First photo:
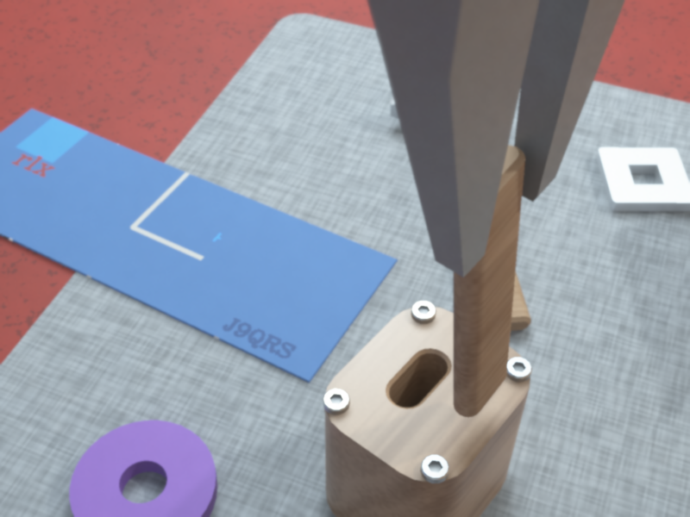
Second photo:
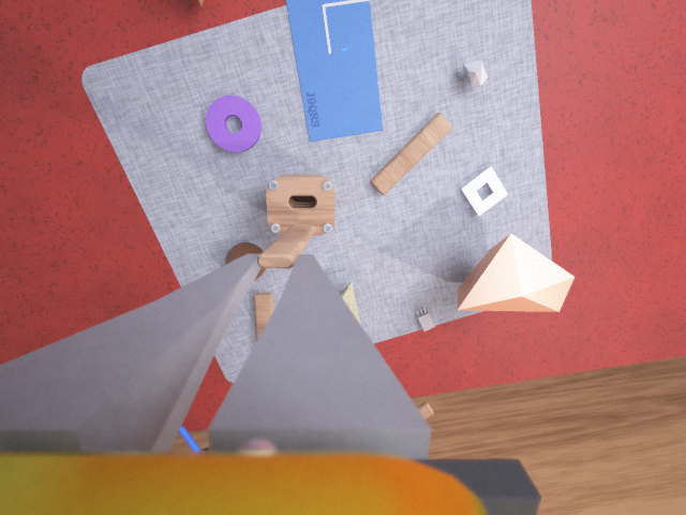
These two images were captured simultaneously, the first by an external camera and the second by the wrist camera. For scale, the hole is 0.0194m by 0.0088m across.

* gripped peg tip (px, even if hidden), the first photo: x=480, y=391
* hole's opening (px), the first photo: x=418, y=377
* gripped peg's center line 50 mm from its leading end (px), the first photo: x=485, y=264
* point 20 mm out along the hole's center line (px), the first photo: x=424, y=328
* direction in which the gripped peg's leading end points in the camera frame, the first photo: [0.09, 0.62, 0.78]
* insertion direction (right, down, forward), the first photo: [-0.01, 0.68, 0.73]
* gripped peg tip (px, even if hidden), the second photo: x=303, y=228
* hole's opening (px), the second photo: x=302, y=202
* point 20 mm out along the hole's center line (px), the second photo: x=300, y=206
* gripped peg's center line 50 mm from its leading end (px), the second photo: x=287, y=247
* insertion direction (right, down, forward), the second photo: [-0.07, -0.29, 0.96]
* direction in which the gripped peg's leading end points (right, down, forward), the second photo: [0.05, -0.26, 0.96]
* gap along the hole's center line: 8.9 mm
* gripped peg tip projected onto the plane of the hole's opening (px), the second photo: x=303, y=225
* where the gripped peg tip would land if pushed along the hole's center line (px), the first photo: x=476, y=411

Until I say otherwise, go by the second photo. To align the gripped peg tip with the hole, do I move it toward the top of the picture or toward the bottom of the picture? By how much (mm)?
up, 17.0 mm

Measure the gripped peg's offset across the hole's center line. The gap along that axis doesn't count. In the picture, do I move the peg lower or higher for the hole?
Move it higher in the picture.

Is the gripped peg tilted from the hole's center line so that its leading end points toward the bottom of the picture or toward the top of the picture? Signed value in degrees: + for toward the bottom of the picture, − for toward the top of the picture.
+2

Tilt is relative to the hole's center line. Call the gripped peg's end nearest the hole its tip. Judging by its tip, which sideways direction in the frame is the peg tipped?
Right

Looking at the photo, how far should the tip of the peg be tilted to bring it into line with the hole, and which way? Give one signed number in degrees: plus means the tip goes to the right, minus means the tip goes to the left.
-7°
